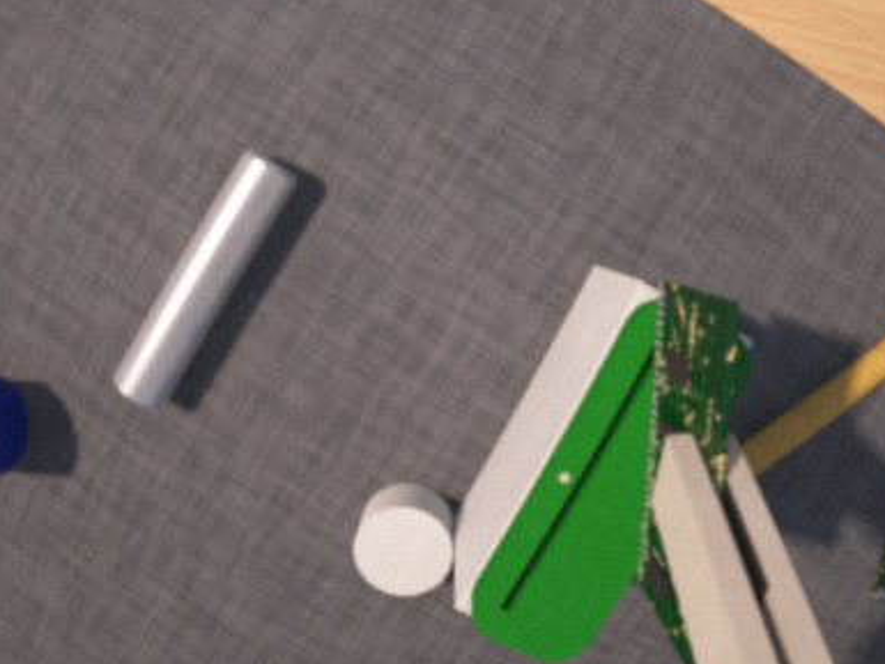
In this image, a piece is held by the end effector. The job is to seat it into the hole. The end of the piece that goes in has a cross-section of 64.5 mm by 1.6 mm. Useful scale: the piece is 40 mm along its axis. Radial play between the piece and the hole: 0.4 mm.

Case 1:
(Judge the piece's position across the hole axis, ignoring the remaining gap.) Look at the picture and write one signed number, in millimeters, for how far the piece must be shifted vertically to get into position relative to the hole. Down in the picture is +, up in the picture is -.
+10.7 mm
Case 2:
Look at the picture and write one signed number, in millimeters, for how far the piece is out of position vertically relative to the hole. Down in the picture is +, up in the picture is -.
-10.7 mm
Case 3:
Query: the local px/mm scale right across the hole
4.8
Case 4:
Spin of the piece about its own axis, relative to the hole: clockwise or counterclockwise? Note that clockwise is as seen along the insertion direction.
Counterclockwise
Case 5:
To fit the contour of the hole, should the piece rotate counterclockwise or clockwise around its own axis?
Clockwise
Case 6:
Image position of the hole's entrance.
(581, 485)
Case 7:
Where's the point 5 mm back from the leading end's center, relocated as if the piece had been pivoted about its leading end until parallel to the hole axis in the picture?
(659, 443)
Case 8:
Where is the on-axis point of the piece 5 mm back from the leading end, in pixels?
(660, 443)
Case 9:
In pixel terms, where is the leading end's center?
(653, 437)
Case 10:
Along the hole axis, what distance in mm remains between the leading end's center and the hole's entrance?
2.7 mm
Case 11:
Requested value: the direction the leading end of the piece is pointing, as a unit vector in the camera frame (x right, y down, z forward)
[-0.02, 0.00, 1.00]
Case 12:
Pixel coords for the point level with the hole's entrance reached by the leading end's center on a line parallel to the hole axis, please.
(650, 433)
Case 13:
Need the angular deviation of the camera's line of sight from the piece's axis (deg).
23 degrees
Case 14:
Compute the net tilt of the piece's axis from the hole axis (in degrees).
2 degrees
